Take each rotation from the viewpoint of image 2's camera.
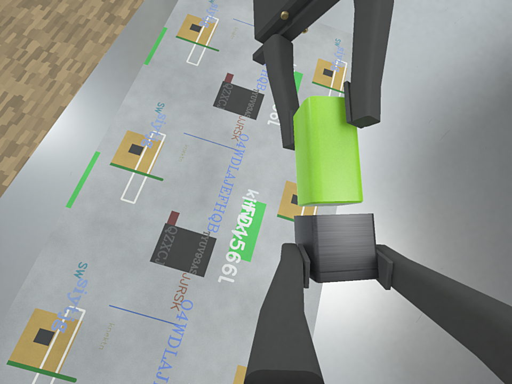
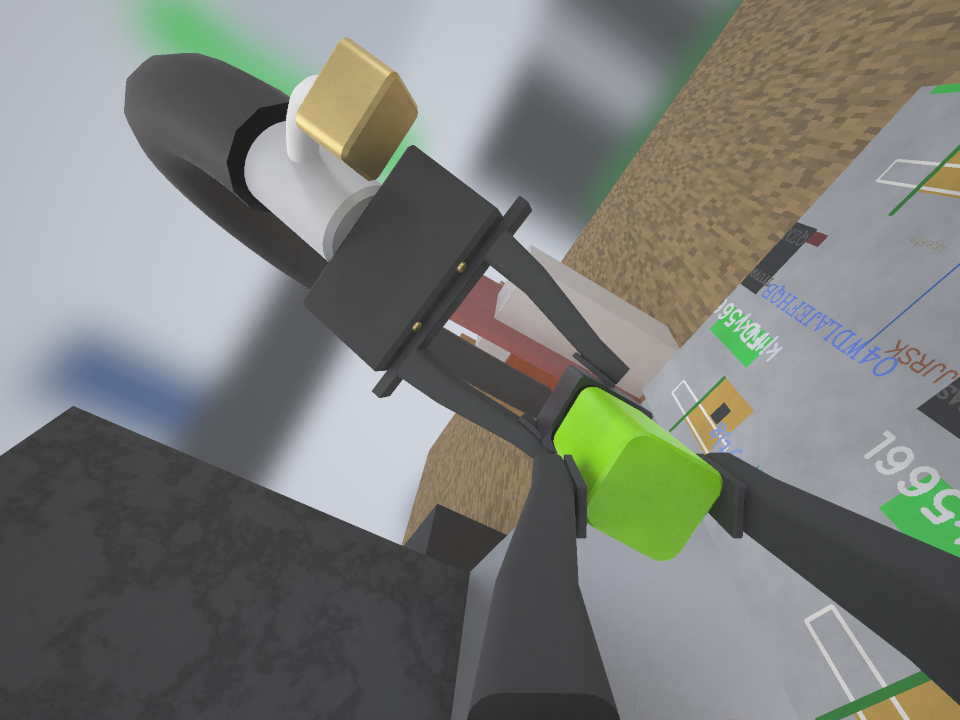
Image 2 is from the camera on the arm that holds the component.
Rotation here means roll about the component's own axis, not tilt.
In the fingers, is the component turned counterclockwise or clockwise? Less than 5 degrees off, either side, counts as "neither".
Clockwise
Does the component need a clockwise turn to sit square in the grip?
No
